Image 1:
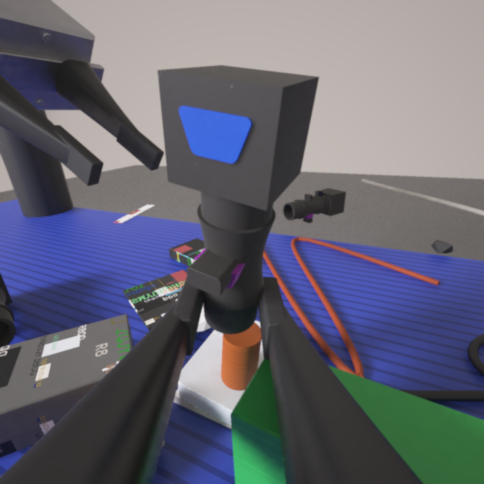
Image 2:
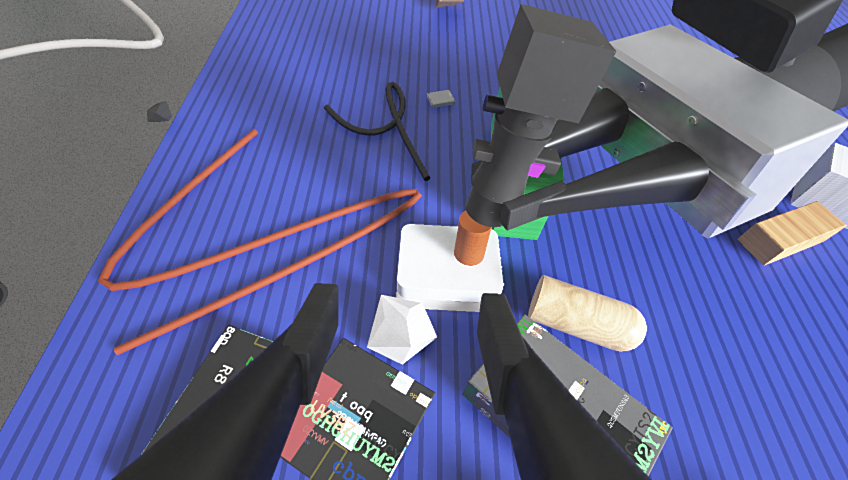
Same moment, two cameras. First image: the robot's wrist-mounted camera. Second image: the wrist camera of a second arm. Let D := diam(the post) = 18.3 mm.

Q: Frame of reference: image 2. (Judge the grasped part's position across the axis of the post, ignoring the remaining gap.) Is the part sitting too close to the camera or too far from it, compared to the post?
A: Too close
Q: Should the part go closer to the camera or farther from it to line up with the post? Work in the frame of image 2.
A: Farther
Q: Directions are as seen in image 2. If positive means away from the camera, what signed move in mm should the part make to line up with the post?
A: +4.2 mm
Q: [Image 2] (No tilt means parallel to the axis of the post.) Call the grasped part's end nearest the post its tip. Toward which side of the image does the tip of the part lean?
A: Left
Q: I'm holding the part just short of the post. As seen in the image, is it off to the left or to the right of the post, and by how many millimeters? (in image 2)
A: To the right, 4.7 mm
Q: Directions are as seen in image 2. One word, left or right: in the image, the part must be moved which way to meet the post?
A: left
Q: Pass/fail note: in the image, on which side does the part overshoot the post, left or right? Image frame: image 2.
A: Right
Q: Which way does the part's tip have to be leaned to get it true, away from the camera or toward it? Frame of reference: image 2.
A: Away
